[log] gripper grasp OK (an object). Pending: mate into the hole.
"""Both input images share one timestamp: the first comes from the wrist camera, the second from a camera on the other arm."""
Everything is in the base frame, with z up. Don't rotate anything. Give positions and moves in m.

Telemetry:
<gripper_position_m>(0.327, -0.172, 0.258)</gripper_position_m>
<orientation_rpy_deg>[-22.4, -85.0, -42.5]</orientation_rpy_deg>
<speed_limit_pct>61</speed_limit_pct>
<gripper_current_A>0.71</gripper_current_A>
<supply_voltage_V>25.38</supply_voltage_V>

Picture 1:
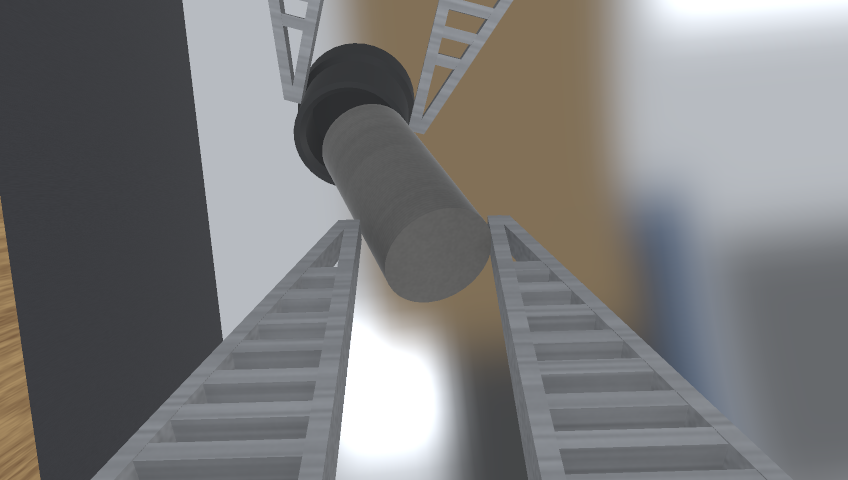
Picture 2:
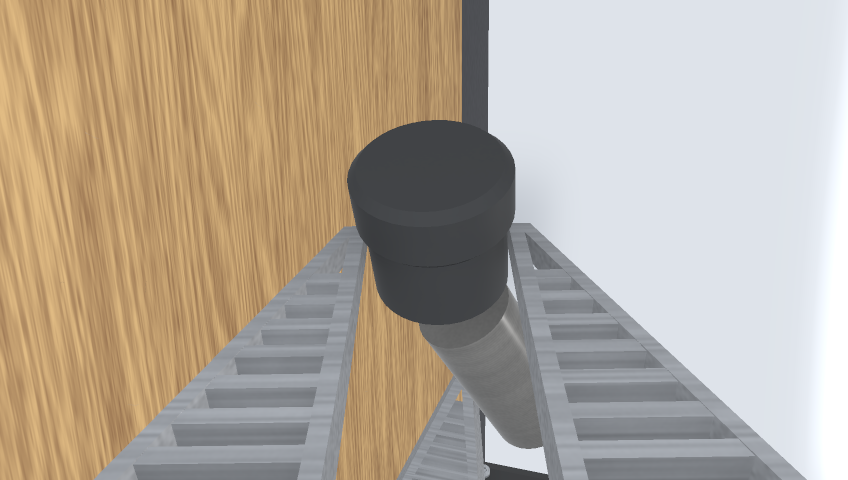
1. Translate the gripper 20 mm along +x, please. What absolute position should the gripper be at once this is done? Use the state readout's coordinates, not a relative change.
(0.347, -0.172, 0.258)
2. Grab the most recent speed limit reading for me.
61%
